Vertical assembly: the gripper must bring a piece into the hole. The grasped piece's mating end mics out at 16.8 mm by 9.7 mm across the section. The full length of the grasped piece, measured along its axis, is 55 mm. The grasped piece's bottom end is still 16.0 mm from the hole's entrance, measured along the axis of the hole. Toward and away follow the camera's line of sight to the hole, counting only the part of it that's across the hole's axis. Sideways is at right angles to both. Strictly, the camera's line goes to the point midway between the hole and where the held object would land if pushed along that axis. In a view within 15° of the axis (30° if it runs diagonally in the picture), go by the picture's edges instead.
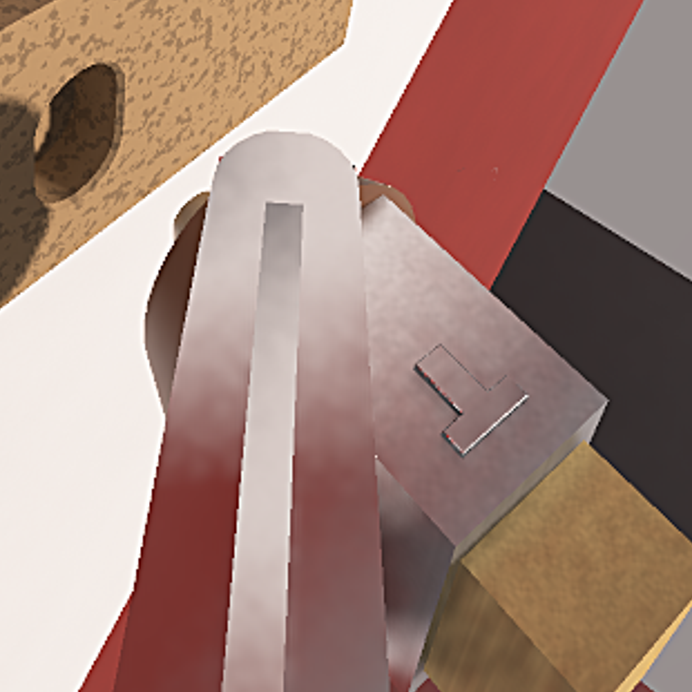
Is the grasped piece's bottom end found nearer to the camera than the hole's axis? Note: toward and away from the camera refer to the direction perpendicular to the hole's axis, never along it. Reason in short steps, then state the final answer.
Tip at (196, 225), hole at (80, 138)
Gap along the axis ≈ 16.0 mm
Pushed straight in, it lands at (90, 145)
Its miss has a component of 11.6 px further from the camera
Scale that way ≈ 4.51 px/mm
Offset = 11.6 / 4.51 = 2.6 mm
Answer: no
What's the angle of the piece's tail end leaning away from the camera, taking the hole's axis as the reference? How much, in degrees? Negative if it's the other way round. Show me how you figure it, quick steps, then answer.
If it were straight, the piece would be seen about 67° from end-on
It's seen about 61° from end-on
Its tail end leans 67 - 61 = 6° nearer to the camera, so its tip points further from the camera
Answer: -6
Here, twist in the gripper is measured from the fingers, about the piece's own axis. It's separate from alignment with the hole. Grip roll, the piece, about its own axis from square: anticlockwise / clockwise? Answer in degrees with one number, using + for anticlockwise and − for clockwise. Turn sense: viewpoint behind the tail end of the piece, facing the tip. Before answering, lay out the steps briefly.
Across its tip, its midline runs from (173, 240) to (218, 211)
Square in the fingers, that would run from (173, 240) to (218, 211)
So it's rolled about 0°
Answer: 0
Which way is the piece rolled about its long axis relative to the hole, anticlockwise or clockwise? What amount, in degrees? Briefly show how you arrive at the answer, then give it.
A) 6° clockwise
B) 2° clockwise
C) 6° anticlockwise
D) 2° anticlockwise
Across its tip, its midline runs from (173, 240) to (218, 211)
Matched to the hole, that would run from (173, 238) to (218, 213)
So it's rolled about 6° anticlockwise
Answer: C
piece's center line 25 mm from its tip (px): (357, 402)
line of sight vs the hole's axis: 60°
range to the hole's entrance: 12.4 cm
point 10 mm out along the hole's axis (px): (146, 188)
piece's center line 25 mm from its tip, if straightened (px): (390, 373)
